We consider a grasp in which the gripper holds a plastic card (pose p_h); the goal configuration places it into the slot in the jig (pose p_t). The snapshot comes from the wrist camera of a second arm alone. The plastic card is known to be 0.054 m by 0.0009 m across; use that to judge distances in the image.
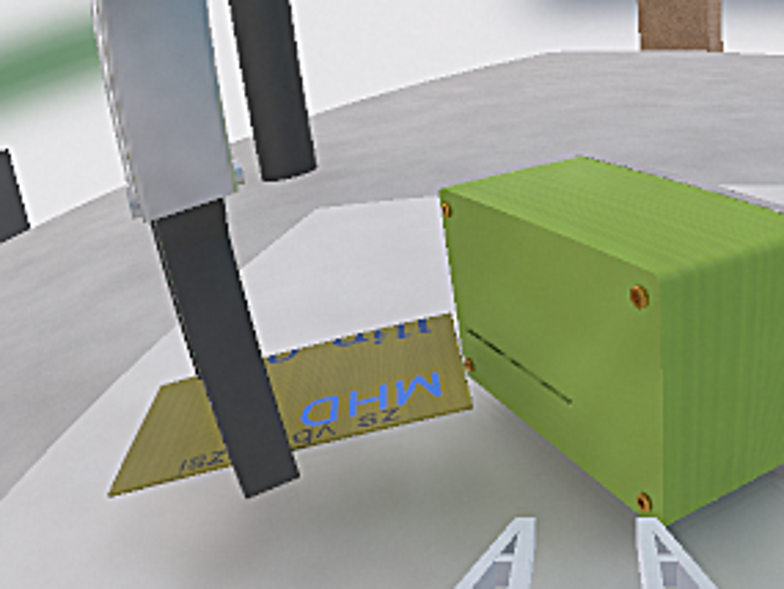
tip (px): [461, 354]
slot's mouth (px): [513, 361]
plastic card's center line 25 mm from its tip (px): [360, 377]
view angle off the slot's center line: 67 degrees
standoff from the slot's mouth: 14.7 mm
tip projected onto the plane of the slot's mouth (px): [513, 335]
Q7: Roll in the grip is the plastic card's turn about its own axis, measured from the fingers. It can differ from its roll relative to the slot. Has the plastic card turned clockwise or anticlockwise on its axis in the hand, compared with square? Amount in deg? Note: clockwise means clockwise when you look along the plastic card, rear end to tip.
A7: clockwise, 3 degrees
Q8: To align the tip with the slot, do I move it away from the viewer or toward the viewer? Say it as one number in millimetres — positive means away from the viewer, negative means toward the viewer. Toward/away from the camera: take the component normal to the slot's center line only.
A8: 5.6
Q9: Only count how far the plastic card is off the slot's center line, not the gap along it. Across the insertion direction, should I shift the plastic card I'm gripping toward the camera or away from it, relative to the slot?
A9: I should shift it away from the camera.
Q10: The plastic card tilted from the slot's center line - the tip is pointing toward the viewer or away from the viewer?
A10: toward
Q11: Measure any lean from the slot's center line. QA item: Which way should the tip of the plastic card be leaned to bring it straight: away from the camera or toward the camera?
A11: The tip should be leaned 19° away from the camera.
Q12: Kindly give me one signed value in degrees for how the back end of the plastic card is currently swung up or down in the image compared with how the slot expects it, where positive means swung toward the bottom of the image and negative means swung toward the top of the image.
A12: -7°
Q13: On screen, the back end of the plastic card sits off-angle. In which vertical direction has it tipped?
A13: Up
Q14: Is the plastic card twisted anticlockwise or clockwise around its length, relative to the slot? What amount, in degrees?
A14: anticlockwise, 2 degrees
